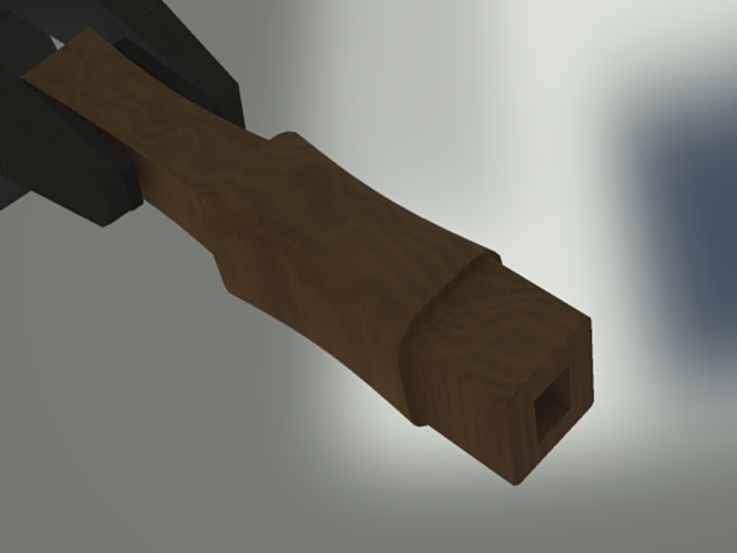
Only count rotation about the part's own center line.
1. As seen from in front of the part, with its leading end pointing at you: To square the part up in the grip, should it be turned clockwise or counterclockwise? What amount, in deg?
Clockwise, 5°

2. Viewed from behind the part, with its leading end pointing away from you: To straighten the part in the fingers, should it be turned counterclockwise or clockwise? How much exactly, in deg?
Counterclockwise, 5°

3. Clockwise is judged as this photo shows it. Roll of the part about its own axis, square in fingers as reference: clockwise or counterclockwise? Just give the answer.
Counterclockwise
